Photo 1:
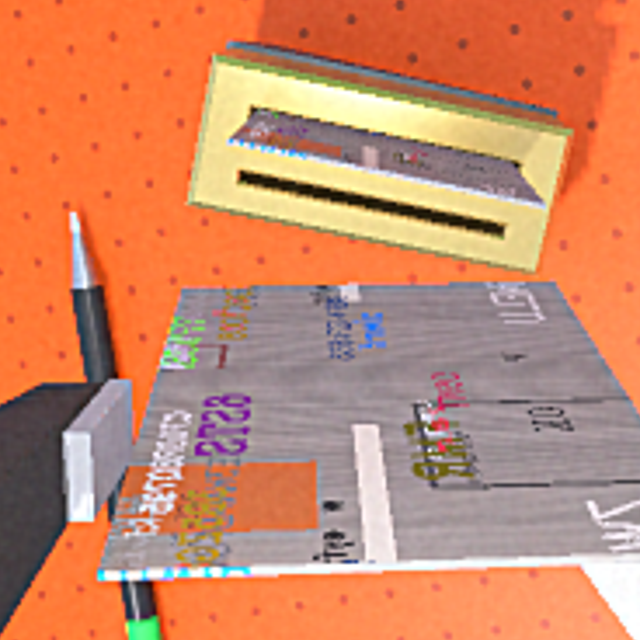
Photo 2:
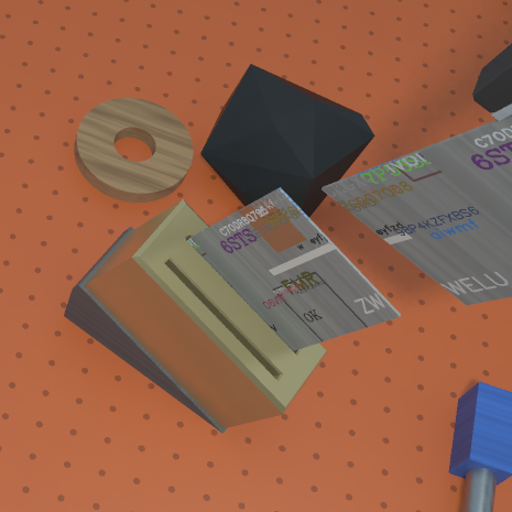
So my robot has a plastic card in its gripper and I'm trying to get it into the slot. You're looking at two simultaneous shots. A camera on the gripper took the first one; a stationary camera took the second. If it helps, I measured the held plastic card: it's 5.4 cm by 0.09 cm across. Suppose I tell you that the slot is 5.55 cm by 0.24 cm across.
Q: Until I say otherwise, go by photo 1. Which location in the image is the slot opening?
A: [373, 204]

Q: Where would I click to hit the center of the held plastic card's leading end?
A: [370, 286]

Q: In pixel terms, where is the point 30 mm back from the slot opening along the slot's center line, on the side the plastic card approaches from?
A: [373, 228]

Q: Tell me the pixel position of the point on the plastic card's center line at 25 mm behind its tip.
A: [379, 340]

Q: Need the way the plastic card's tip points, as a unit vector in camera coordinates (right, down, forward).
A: [-0.08, -0.29, 0.95]

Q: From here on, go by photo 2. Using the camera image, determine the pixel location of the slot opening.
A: [223, 318]

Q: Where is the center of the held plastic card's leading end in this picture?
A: [395, 247]

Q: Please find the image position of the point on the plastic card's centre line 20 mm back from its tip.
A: [451, 231]

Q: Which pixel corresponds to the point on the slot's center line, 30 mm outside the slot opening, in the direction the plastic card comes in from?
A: [276, 297]

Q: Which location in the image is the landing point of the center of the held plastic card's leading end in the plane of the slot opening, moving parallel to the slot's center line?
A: [223, 317]

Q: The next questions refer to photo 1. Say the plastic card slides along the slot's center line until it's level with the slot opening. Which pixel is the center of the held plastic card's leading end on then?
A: [371, 202]

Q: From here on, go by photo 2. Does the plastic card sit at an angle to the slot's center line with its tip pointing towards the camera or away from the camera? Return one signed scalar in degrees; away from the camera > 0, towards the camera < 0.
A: 2

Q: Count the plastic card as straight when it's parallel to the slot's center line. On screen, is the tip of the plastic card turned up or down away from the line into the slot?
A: up

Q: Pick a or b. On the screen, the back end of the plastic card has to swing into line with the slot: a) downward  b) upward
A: b

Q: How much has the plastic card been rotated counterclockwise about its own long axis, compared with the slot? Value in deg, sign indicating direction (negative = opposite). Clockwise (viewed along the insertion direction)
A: 12

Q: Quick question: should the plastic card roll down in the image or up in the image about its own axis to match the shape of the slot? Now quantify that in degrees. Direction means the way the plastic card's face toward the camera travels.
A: 12° up

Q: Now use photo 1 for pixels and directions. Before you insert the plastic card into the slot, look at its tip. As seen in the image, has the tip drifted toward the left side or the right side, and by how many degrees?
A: The left side, 3 degrees

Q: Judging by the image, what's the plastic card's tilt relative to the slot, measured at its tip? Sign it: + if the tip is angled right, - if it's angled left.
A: -3°
